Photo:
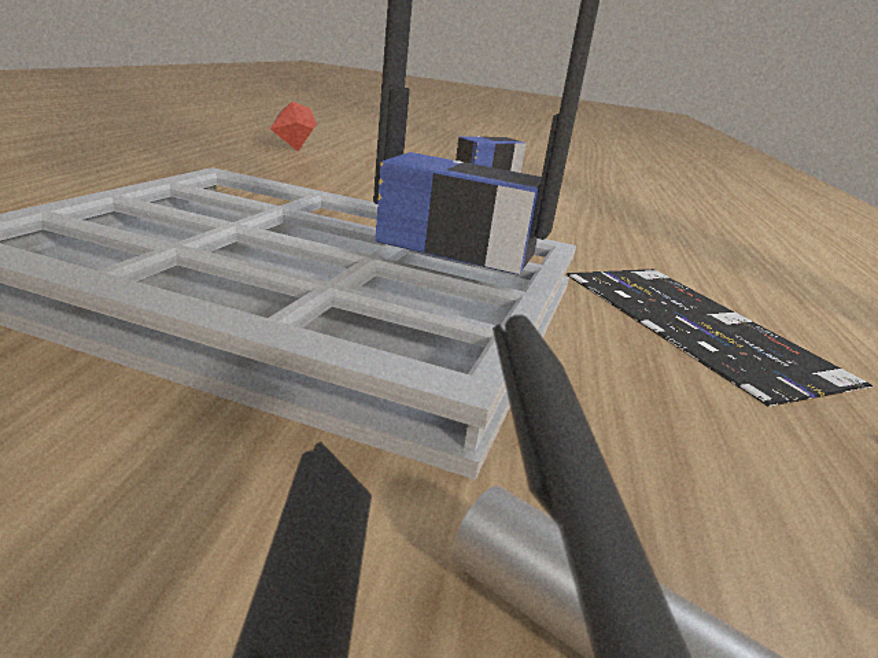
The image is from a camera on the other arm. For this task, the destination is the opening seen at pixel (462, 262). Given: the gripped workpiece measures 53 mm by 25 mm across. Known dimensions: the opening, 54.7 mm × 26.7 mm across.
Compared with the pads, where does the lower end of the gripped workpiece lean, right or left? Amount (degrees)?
0°
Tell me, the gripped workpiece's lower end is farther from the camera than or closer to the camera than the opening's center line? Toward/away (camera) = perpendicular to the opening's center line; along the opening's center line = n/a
Closer
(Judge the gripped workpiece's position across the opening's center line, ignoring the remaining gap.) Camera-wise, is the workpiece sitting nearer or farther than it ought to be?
nearer
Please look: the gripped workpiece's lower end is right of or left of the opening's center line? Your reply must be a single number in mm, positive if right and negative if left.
-3.0
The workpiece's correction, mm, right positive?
3.0 mm
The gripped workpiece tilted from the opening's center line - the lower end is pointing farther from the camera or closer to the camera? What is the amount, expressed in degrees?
0°
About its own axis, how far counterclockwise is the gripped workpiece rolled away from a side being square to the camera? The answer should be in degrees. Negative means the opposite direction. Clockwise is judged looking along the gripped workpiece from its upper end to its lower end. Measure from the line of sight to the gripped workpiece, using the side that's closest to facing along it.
-16
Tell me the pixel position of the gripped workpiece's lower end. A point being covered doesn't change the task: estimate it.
(455, 249)
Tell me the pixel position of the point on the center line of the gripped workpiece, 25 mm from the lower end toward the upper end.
(465, 180)
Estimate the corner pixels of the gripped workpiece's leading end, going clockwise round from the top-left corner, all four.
(377, 242), (402, 227), (531, 255), (517, 274)
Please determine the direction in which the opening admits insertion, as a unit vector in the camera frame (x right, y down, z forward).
[-0.12, 0.89, 0.43]
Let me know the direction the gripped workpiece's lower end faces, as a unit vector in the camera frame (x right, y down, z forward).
[-0.12, 0.89, 0.43]
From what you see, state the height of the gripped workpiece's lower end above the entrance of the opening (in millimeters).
10.4 mm
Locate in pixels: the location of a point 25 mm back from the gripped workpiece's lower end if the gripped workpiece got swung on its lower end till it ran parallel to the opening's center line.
(465, 180)
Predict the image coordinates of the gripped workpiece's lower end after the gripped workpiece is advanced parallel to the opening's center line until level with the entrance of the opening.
(452, 276)
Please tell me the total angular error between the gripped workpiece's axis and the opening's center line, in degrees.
0°
